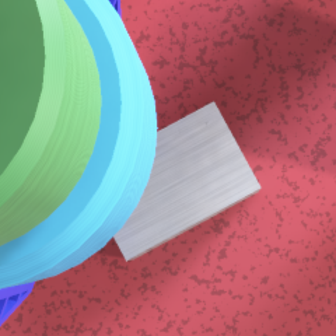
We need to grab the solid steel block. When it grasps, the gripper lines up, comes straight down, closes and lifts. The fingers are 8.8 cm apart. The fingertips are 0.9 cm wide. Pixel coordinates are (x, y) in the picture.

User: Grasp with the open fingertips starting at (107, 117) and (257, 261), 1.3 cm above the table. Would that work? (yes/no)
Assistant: yes
